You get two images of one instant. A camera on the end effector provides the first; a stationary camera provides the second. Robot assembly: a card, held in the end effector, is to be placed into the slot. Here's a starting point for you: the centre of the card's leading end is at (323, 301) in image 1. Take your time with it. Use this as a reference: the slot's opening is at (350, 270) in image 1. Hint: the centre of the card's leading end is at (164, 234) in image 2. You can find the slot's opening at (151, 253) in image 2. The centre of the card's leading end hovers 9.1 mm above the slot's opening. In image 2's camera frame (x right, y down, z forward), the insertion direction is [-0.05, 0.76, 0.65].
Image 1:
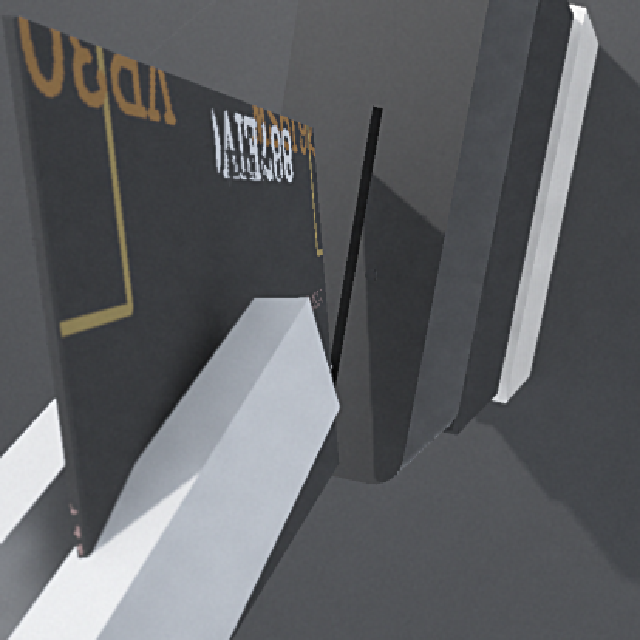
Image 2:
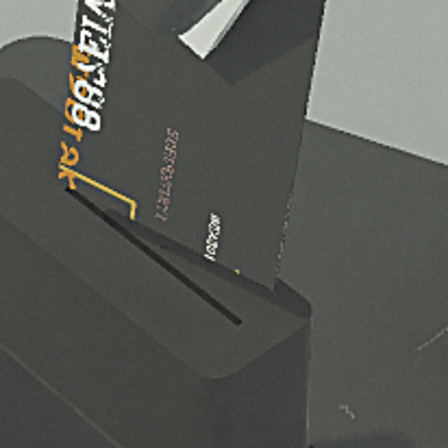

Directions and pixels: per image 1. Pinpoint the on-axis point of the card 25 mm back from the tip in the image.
(287, 323)
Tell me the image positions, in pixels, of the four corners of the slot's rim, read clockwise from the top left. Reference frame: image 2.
(65, 190), (72, 187), (241, 320), (235, 324)
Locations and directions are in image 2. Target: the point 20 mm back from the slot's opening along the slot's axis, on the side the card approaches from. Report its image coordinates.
(149, 183)
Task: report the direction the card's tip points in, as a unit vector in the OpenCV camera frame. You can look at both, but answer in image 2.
[-0.16, 0.83, 0.53]
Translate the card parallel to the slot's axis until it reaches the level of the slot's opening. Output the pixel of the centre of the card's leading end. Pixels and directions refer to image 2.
(165, 266)
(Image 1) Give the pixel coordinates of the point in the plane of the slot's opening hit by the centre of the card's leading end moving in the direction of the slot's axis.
(344, 297)
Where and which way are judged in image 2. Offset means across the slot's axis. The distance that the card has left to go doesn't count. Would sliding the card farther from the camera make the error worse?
No
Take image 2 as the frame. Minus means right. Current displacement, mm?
-2.9 mm
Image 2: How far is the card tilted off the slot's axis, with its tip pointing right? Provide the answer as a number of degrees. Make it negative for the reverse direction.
-8
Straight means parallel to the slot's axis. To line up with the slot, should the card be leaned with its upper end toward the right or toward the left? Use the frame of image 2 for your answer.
Its upper end should be leaned toward the left.
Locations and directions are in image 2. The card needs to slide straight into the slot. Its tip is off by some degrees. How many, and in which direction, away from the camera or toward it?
7 degrees, toward the camera.
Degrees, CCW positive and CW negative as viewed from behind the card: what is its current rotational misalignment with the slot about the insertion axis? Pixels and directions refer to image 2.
13°
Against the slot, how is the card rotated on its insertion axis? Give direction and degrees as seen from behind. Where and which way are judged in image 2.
Anticlockwise 13°
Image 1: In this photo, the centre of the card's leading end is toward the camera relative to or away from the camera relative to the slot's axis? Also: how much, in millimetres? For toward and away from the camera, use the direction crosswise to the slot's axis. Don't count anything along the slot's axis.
away, 2.1 mm
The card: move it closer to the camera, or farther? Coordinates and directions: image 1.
Closer
